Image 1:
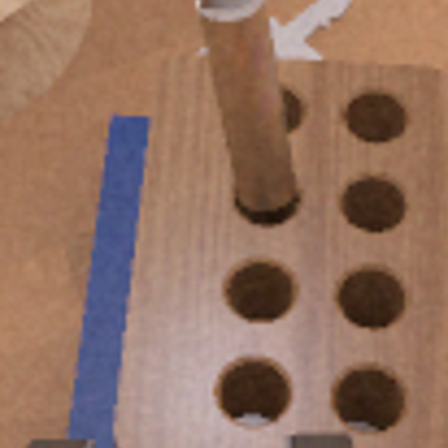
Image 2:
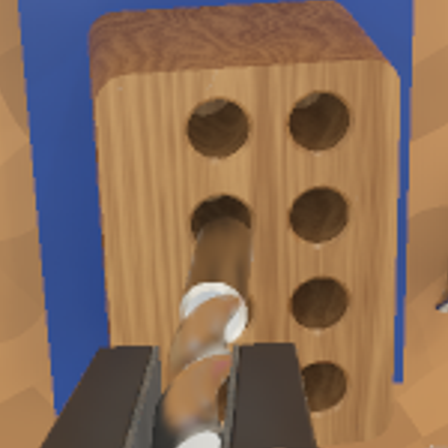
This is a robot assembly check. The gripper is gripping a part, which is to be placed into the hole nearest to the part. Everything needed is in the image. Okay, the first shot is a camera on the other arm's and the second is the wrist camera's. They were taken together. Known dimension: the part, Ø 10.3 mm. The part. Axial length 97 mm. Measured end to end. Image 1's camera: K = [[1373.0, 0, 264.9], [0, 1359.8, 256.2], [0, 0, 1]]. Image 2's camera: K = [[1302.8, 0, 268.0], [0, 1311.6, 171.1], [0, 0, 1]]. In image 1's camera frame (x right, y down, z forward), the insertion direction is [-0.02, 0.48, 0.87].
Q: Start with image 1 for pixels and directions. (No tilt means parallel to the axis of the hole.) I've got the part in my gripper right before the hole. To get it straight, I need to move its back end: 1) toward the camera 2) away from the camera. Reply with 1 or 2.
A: 1

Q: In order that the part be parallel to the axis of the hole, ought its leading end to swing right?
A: no

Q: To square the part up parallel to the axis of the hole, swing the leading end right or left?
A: left
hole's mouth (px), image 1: x=267, y=195
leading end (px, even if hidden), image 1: x=267, y=192
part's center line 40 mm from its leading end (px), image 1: x=233, y=11
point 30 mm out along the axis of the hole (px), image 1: x=271, y=95
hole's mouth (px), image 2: x=221, y=225
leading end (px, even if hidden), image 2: x=225, y=242
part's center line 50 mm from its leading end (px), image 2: x=210, y=330
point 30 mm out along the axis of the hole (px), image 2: x=244, y=301
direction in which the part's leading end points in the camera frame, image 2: [0.01, -0.20, 0.98]
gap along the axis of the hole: 3.9 mm
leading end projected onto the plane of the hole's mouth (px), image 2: x=222, y=233
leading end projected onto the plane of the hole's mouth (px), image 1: x=267, y=204
